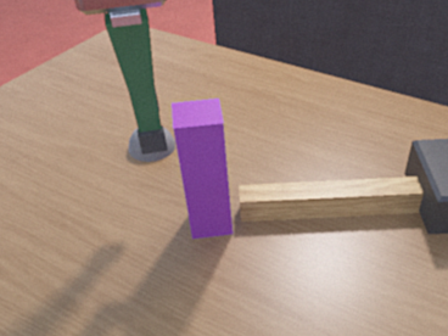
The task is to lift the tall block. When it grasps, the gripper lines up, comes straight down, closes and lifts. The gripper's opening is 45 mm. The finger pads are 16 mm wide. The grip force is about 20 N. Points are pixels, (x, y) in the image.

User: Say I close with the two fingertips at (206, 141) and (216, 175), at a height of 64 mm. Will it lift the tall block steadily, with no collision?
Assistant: Yes.
